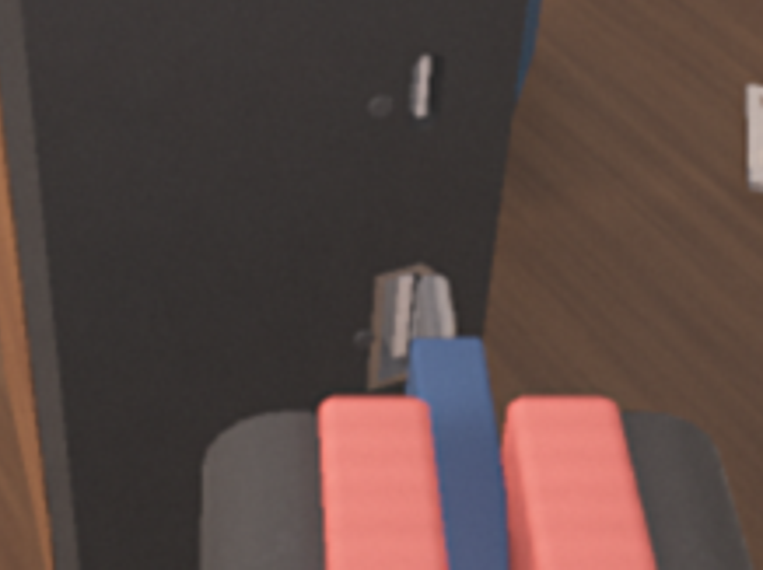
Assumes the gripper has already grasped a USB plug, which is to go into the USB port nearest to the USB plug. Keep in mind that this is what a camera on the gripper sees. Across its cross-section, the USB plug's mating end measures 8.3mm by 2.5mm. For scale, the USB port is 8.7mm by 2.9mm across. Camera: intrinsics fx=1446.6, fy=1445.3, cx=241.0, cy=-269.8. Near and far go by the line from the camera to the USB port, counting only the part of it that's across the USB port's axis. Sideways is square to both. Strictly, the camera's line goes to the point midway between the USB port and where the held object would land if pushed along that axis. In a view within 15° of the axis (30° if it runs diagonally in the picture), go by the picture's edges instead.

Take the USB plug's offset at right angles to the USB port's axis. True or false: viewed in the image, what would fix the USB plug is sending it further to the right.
True
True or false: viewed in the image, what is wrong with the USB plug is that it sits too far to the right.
False
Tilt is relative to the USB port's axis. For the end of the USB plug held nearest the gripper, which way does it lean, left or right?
left
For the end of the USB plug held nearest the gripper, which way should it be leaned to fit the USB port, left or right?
right
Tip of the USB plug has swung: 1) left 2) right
2
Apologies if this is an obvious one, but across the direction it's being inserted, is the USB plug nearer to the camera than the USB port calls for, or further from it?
further
